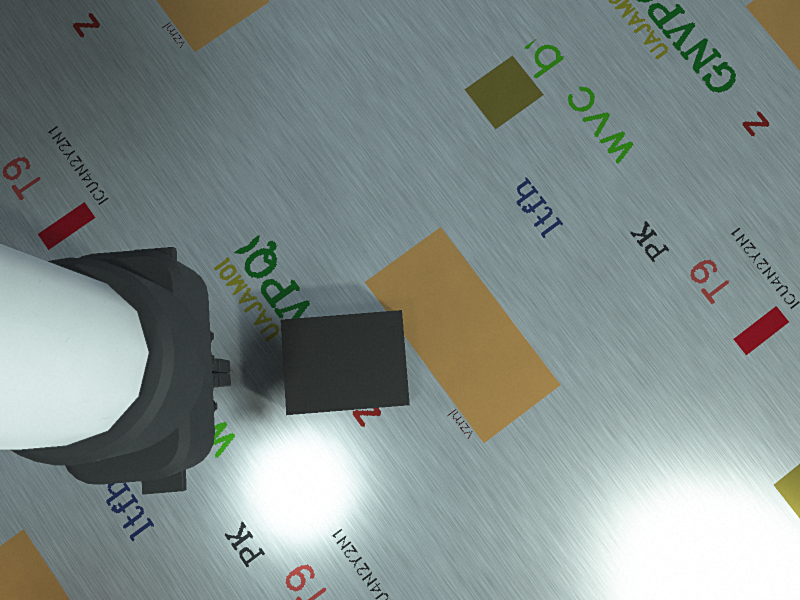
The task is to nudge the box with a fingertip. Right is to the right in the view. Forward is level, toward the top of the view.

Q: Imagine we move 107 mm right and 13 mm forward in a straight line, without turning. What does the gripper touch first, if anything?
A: The box
